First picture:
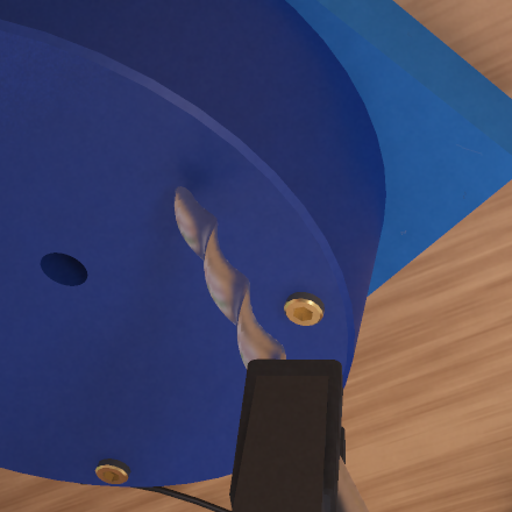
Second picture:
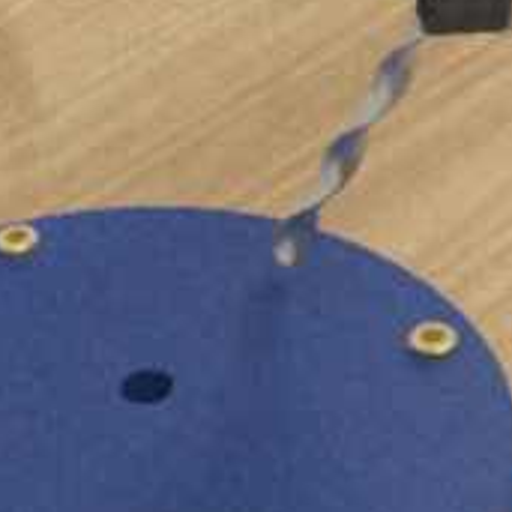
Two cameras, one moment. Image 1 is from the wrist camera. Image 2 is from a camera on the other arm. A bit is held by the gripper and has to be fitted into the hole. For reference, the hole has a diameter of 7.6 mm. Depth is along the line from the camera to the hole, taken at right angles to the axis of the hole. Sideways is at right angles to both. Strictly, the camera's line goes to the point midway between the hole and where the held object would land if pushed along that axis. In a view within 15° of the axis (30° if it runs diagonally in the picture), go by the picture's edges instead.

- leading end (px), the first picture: (185, 199)
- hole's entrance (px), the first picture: (64, 269)
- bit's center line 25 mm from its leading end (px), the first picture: (240, 308)
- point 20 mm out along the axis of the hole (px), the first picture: (16, 358)
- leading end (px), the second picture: (281, 255)
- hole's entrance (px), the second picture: (146, 386)
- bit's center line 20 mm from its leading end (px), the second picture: (350, 144)
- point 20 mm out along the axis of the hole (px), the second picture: (131, 268)
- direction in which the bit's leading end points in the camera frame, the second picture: [-0.45, 0.69, 0.57]
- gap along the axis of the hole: 2.8 mm
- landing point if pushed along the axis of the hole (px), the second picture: (282, 271)
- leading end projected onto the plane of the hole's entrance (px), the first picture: (190, 187)
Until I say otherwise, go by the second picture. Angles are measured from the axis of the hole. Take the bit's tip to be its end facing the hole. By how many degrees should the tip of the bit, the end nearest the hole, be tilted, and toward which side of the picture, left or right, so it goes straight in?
32° to the right
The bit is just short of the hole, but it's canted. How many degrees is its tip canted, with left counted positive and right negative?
+32°
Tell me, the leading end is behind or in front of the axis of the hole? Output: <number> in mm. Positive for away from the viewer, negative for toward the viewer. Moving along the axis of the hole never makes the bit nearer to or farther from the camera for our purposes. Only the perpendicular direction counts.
23.8
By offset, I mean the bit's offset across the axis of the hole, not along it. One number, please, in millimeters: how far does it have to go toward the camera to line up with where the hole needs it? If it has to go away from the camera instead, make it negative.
+23.8 mm
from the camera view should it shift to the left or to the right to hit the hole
to the left
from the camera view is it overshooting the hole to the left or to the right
to the right
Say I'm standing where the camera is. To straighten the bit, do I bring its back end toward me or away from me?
Toward
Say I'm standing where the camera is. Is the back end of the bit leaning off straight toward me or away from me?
Away
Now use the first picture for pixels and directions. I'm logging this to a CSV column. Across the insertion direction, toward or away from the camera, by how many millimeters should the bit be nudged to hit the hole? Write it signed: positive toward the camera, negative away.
-29.5
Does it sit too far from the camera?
No.
